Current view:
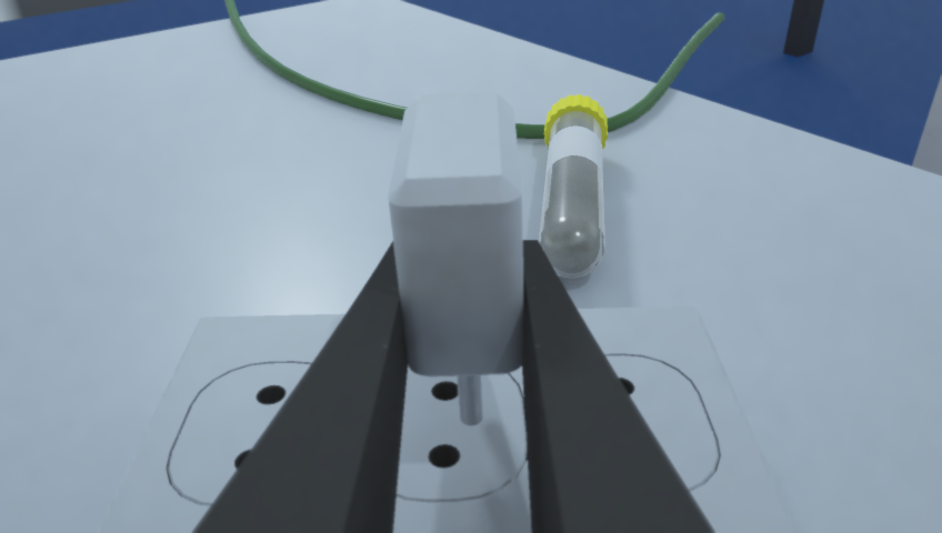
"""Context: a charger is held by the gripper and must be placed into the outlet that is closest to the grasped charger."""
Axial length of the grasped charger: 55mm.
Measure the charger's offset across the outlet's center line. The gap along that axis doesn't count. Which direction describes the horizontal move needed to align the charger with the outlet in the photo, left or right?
Left
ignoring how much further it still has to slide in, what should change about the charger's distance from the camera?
make it closer
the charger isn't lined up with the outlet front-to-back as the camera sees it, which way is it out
back, away from the camera
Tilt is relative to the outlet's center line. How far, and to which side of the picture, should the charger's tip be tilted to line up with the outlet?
1.7° to the left
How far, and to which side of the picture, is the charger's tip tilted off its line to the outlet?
1.7° to the right
